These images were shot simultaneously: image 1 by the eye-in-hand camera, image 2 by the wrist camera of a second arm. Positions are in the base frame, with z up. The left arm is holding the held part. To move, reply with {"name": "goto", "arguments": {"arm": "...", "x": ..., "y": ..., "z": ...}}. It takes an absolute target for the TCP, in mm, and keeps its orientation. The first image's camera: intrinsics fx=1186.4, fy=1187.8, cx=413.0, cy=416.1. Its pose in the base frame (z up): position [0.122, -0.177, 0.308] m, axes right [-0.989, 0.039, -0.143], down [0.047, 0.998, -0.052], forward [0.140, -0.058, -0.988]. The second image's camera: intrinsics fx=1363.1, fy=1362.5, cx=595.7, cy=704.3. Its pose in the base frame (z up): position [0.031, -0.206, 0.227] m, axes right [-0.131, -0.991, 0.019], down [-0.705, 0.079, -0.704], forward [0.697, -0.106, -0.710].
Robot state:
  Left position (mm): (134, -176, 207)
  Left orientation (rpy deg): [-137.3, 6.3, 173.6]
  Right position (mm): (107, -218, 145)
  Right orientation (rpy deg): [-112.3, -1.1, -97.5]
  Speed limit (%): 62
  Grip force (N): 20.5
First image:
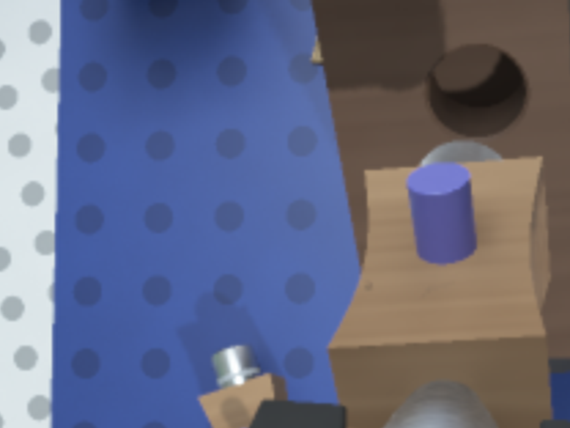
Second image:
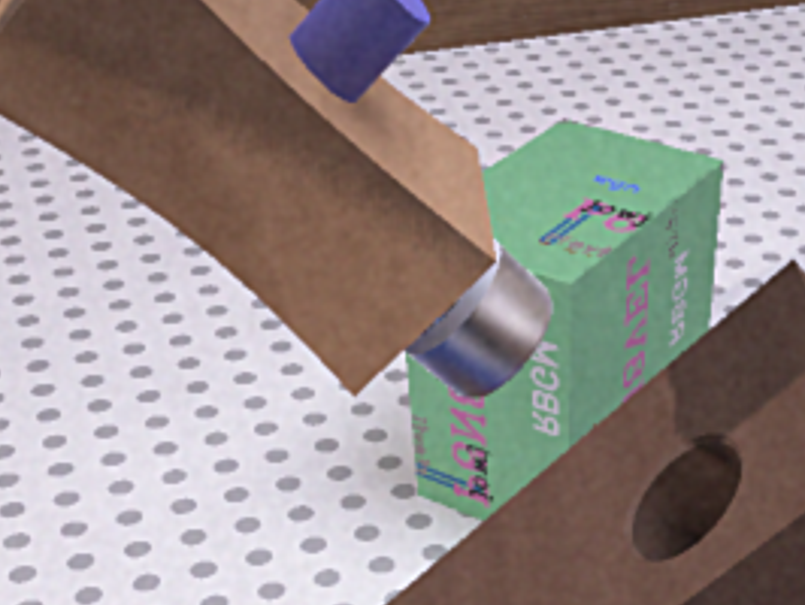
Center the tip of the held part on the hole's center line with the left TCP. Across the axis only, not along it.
{"name": "goto", "arguments": {"arm": "left", "x": 133, "y": -176, "z": 207}}

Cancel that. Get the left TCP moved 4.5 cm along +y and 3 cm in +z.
{"name": "goto", "arguments": {"arm": "left", "x": 134, "y": -131, "z": 237}}

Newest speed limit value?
62%
